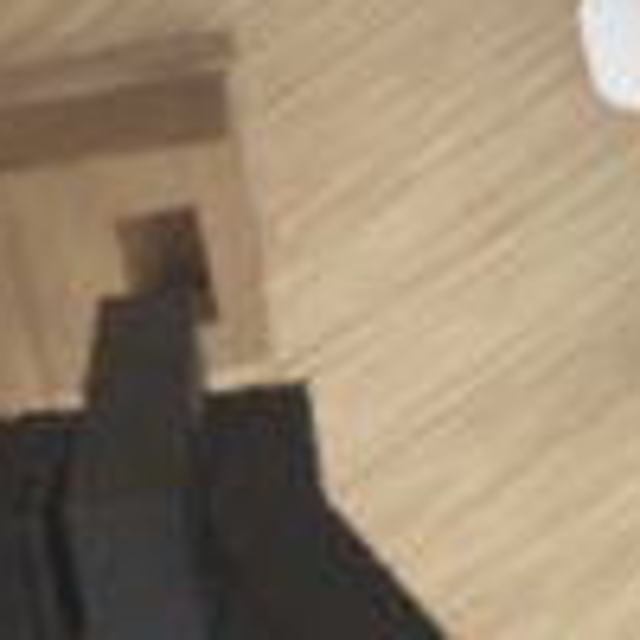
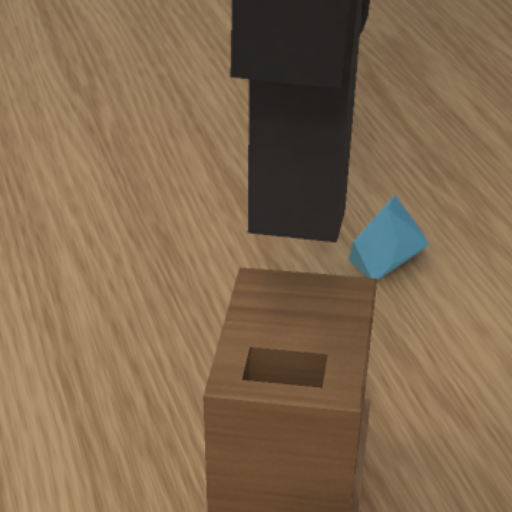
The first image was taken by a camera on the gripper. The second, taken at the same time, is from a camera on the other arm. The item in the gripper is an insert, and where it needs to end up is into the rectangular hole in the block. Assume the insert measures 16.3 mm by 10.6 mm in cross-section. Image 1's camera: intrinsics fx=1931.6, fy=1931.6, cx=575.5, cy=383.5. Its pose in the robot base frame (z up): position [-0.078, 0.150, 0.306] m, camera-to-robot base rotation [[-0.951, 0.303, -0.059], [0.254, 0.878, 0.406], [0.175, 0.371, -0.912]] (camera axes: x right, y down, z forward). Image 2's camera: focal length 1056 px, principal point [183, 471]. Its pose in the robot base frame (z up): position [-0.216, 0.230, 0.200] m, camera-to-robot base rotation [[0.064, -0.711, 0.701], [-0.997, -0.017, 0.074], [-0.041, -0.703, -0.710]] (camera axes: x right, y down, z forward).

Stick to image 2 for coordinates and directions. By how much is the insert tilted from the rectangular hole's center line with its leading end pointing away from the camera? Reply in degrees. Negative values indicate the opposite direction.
0
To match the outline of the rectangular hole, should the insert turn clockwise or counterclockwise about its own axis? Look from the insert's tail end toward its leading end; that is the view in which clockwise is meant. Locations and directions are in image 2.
counterclockwise
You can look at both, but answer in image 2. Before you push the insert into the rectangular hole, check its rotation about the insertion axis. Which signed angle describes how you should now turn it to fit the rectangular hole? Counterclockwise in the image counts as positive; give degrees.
+3°
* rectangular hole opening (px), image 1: [167, 271]
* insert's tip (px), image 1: [157, 357]
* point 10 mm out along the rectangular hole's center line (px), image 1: [165, 296]
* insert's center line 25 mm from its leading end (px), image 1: [151, 443]
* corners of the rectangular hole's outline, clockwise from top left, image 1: [111, 219], [195, 204], [220, 321], [139, 336]
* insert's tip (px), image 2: [296, 222]
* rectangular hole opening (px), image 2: [285, 366]
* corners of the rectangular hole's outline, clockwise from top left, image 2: [249, 347], [327, 354], [322, 387], [241, 379]
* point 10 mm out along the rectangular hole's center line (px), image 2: [286, 328]
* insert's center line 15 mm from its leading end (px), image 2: [300, 146]
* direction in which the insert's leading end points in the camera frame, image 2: [0.04, 0.70, 0.71]
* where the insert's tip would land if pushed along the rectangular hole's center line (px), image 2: [291, 366]
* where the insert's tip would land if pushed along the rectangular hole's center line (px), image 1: [163, 263]
